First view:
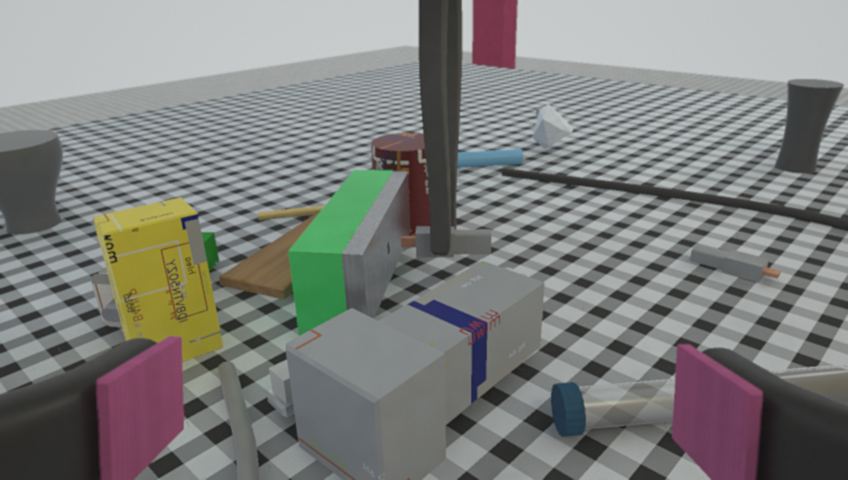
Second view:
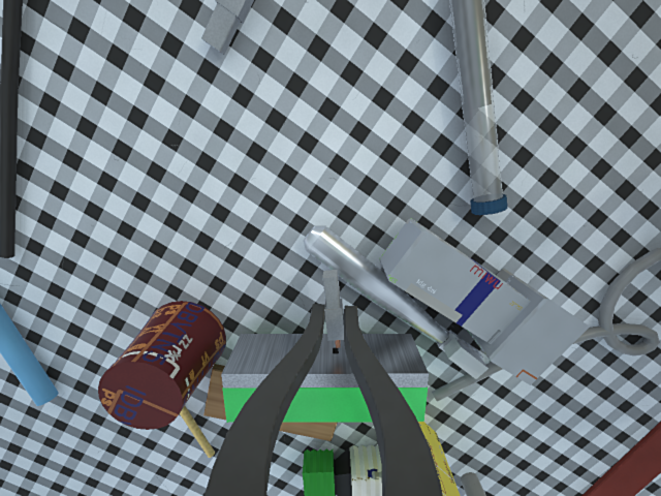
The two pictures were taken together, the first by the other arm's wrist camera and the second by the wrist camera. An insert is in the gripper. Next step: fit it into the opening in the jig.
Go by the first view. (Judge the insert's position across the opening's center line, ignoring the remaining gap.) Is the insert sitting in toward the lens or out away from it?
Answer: in
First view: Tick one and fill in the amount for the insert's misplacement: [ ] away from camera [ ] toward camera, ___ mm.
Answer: Toward camera, 3 mm
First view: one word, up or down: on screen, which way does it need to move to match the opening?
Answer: down
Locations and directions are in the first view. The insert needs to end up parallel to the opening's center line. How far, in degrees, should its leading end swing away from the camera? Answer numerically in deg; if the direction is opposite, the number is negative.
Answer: 5
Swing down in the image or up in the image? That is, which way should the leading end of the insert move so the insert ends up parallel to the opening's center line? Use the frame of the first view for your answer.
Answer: Up
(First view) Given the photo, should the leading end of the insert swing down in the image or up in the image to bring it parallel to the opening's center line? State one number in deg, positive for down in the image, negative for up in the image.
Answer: -2
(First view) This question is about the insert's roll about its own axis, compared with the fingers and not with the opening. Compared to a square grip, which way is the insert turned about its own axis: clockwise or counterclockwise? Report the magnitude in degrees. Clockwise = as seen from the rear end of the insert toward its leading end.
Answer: Can't tell exactly from this view: probably between 10 deg clockwise and 18 deg counterclockwise. I'd look again from closer, or from another side.
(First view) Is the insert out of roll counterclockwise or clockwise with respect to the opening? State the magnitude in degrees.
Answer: Unclear from this view: somewhere between 17 deg clockwise and 11 deg counterclockwise. I'd look again from closer, or from another side.
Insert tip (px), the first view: (401, 241)
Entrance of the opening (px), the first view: (388, 248)
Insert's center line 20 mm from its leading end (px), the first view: (449, 241)
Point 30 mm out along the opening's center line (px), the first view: (460, 251)
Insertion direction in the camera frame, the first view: [-0.99, -0.04, 0.14]
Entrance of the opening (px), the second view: (335, 350)
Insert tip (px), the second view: (338, 345)
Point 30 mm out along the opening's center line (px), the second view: (335, 295)
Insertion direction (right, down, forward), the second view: [0.00, 0.95, 0.30]
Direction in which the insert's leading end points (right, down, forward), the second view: [0.10, 0.95, 0.29]
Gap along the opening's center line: 6 mm
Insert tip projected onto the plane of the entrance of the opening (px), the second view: (338, 355)
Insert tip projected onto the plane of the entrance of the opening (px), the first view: (387, 241)
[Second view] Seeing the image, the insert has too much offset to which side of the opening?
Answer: The right
